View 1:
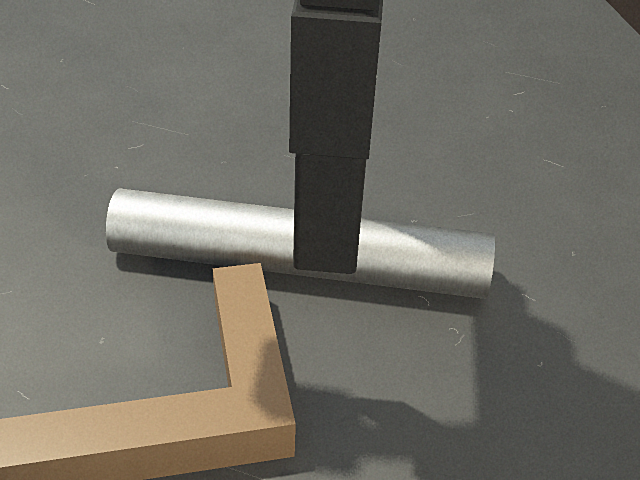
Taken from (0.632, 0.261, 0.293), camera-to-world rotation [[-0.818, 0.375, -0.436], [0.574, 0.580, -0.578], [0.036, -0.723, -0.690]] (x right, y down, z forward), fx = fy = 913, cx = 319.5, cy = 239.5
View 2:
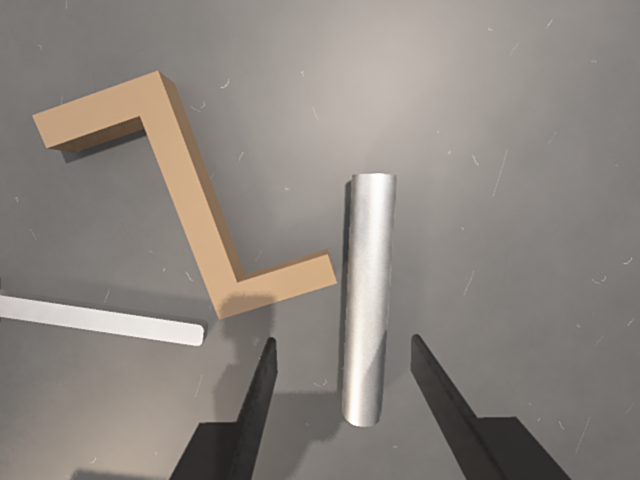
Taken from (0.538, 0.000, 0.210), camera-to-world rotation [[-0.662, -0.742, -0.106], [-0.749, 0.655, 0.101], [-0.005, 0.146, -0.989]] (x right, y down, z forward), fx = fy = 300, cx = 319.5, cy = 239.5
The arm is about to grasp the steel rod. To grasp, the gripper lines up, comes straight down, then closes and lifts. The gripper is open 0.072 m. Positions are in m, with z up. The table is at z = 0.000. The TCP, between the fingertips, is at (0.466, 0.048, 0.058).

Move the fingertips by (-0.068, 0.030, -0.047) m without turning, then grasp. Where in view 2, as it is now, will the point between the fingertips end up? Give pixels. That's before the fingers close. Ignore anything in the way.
(369, 411)

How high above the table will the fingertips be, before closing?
0.012 m

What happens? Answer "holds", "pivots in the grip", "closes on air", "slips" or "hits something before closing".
pivots in the grip
